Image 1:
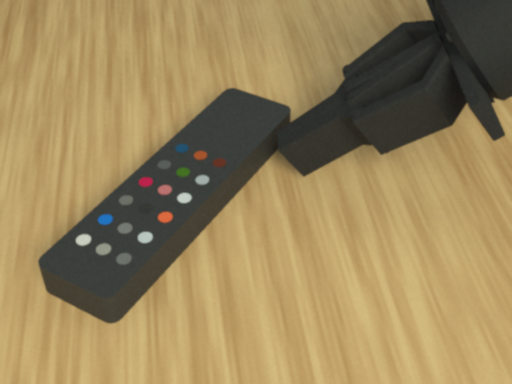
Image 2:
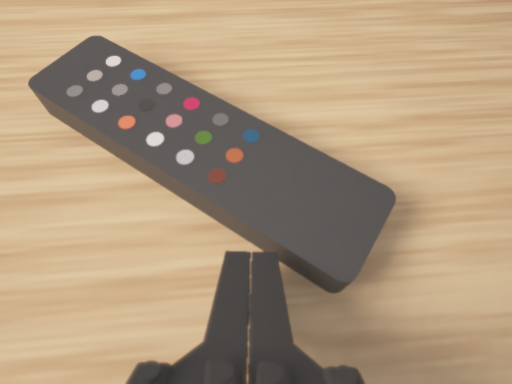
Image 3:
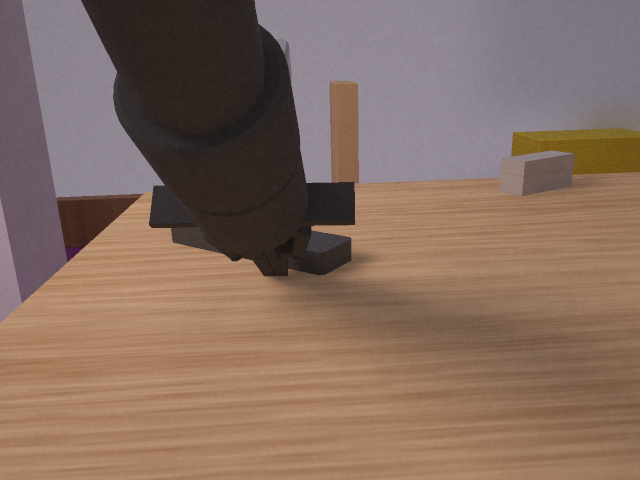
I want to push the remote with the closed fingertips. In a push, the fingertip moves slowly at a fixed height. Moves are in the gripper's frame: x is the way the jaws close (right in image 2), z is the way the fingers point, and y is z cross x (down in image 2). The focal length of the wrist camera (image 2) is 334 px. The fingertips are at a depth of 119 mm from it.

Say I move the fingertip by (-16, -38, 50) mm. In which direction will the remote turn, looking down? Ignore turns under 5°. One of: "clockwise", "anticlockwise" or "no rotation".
anticlockwise

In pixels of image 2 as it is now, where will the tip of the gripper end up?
(218, 137)

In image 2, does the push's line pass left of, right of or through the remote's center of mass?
Right of it

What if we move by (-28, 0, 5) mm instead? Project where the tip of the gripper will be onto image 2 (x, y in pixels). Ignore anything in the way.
(174, 268)
